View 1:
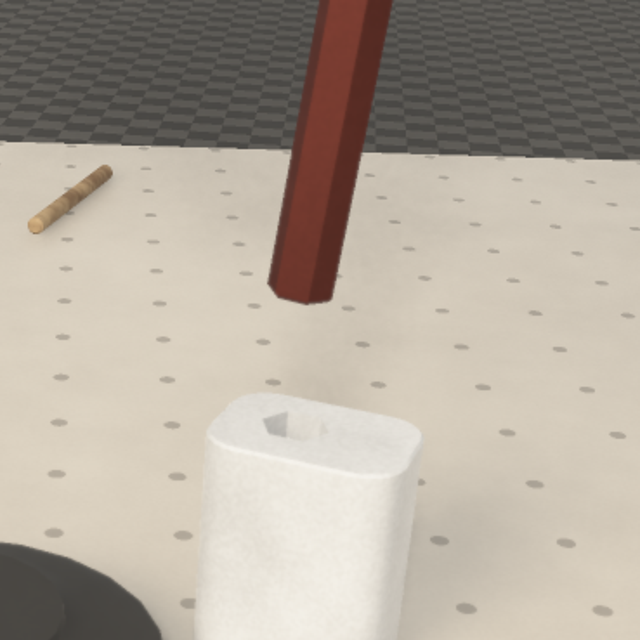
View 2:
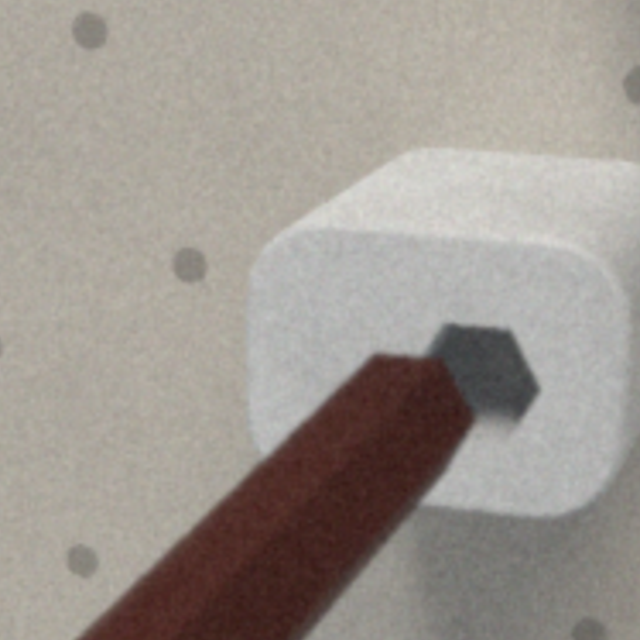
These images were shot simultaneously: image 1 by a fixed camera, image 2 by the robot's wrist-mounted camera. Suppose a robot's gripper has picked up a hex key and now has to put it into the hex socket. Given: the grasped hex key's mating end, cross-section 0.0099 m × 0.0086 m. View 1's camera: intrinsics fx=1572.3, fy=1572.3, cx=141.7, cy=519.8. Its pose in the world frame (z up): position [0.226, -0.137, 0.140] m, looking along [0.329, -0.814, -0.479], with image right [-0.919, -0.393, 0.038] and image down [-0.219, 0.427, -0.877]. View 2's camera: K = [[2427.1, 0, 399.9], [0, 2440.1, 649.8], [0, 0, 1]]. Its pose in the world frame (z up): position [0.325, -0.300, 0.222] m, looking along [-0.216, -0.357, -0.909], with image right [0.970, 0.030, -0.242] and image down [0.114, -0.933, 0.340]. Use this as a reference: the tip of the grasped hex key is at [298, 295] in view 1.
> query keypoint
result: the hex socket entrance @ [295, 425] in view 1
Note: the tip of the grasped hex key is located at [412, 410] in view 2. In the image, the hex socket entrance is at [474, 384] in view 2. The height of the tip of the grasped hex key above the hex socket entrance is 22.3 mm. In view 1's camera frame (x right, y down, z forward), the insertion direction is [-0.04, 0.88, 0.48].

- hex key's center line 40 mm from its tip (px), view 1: [353, 11]
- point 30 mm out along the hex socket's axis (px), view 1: [312, 238]
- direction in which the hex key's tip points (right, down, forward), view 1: [-0.14, 0.89, 0.42]
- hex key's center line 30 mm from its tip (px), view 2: [256, 577]
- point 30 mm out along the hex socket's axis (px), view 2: [380, 490]
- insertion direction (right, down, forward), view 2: [0.24, -0.34, 0.91]
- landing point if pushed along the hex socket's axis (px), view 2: [479, 339]
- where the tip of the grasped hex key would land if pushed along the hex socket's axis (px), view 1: [286, 434]
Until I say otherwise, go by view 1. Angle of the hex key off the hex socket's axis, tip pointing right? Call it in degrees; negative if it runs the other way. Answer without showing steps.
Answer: -5.6
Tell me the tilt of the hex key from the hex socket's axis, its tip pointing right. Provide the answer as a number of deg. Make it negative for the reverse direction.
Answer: -5.6
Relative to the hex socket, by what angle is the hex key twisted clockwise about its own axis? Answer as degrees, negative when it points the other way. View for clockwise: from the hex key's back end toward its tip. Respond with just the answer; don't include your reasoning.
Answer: -1.7
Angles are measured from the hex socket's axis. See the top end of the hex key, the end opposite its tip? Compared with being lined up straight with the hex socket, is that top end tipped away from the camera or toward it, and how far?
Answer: Away from the camera, 3.9 degrees.
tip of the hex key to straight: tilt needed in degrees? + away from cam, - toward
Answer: +3.9°
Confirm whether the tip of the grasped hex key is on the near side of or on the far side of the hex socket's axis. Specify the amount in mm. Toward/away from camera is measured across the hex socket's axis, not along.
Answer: near side, 3 mm
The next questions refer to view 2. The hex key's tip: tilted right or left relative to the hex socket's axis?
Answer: right
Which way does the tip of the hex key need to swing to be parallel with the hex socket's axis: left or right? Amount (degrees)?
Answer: left, 4.5°
